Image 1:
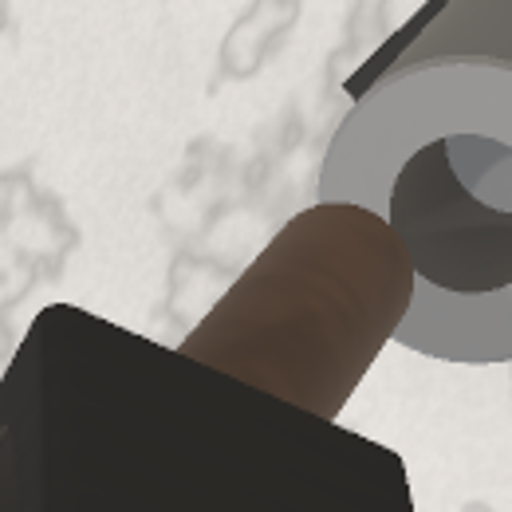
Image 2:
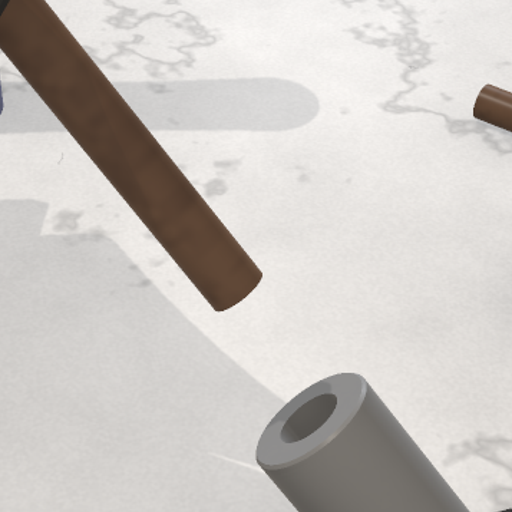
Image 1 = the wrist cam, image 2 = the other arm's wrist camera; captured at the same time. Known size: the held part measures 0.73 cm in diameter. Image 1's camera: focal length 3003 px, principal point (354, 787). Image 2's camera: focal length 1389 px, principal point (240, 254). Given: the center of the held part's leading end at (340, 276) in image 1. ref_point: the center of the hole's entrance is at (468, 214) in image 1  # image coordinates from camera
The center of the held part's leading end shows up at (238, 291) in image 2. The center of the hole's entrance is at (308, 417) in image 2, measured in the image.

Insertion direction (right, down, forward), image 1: [0.21, -0.42, 0.88]

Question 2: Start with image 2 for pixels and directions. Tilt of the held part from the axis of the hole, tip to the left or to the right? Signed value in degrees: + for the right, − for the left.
0
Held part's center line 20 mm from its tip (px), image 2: (135, 163)

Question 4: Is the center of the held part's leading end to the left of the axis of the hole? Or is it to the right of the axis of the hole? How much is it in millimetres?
3 mm right

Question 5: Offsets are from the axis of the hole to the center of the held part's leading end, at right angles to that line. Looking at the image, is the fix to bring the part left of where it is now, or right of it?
The fix is to bring it left.
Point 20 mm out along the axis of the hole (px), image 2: (212, 299)
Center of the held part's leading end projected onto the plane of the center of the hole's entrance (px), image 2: (331, 406)

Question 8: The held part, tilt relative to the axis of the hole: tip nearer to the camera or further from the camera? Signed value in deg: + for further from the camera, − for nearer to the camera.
0
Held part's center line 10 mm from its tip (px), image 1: (294, 336)

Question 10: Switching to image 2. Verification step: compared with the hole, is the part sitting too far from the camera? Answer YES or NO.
NO

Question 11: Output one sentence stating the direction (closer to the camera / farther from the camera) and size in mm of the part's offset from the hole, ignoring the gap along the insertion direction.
The part is 2 mm closer to the camera.
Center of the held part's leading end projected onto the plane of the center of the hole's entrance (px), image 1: (414, 179)

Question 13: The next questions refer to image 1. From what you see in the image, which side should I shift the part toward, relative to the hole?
The right

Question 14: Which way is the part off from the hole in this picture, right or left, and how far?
Left, 3 mm
